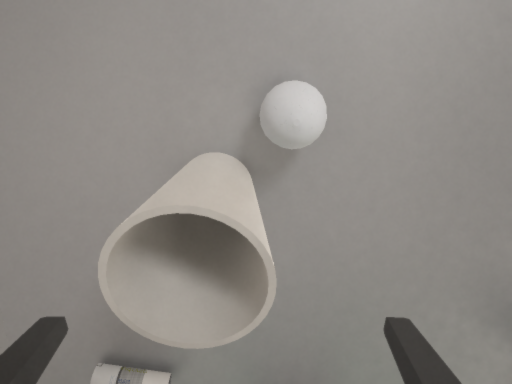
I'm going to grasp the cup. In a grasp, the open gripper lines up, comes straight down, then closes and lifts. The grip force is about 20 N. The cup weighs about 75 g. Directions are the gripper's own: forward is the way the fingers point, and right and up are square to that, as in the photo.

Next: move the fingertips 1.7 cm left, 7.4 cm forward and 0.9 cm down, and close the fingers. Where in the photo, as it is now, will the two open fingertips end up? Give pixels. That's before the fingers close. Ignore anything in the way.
[111, 229] and [300, 229]

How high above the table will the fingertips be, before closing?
6.9 cm

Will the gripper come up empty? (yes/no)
no

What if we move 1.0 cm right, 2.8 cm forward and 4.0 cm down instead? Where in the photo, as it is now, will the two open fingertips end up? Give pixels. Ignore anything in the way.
[144, 342] and [371, 342]

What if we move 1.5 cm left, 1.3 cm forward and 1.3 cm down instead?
[54, 321] and [327, 321]
